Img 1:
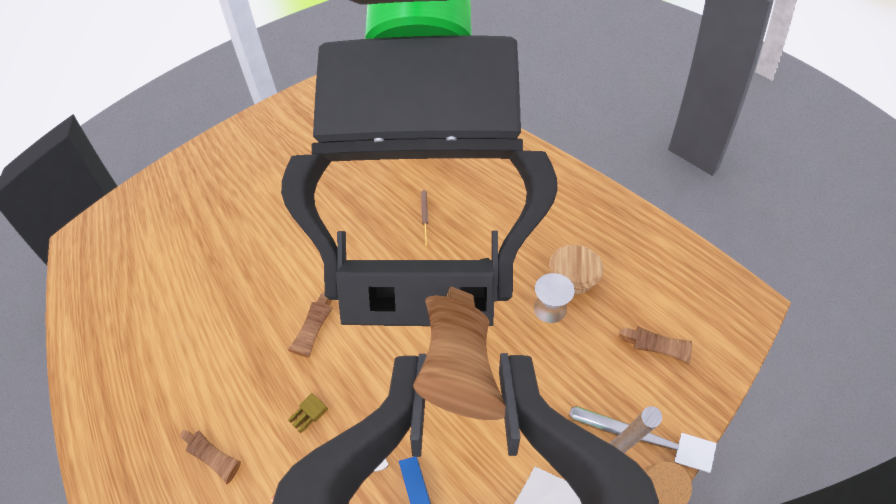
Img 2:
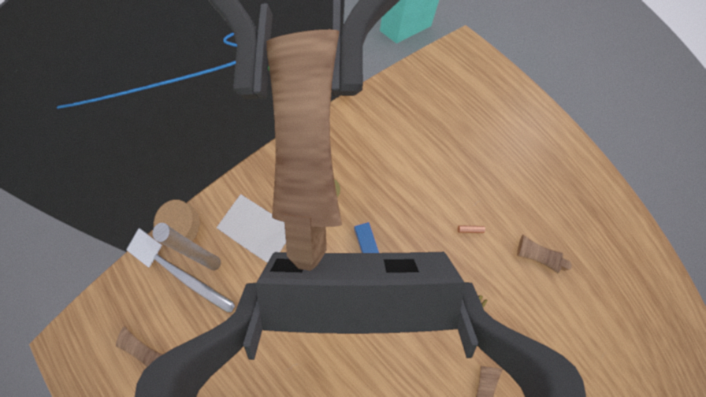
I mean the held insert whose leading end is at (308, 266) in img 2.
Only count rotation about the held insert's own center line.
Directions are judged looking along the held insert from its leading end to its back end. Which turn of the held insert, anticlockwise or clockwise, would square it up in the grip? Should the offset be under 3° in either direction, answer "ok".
clockwise

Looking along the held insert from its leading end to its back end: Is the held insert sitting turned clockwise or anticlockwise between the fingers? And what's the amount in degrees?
23° anticlockwise

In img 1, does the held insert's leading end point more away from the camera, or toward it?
away

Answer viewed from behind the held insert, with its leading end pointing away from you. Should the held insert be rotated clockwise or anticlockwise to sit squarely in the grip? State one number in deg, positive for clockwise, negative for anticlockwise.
-23
